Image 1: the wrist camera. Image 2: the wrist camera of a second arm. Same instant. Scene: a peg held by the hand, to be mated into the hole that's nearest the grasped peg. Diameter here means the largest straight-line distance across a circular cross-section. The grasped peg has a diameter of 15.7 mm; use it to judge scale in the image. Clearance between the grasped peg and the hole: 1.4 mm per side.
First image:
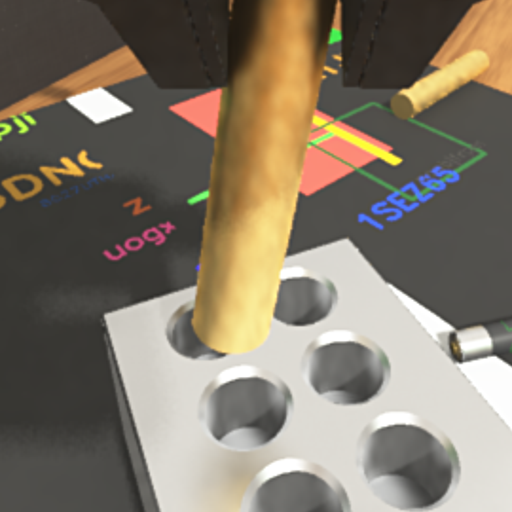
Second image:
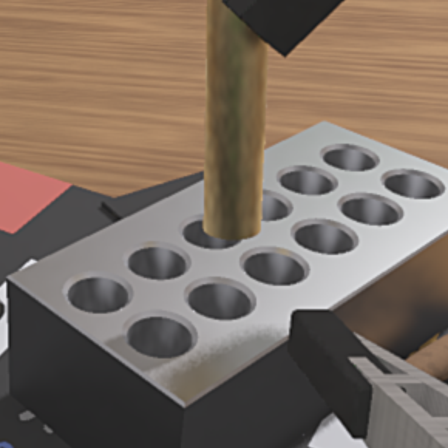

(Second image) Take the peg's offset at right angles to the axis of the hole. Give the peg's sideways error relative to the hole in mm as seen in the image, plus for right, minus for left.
+1.0 mm
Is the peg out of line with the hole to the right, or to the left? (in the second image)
right
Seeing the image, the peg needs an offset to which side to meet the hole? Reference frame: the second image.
The left
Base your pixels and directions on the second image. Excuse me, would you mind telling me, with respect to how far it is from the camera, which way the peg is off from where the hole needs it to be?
Too near the camera
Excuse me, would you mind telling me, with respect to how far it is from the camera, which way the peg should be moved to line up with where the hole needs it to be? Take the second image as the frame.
Farther from the camera
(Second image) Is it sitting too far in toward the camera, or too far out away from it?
Too far in toward the camera
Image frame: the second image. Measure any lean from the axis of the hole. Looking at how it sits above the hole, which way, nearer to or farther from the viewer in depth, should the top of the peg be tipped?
Toward the viewer
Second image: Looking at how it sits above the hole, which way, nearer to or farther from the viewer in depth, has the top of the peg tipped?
Away from the viewer
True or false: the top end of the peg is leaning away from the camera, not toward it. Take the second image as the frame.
True
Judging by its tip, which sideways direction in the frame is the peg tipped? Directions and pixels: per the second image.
Right
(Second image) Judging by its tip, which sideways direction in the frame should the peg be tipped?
Left
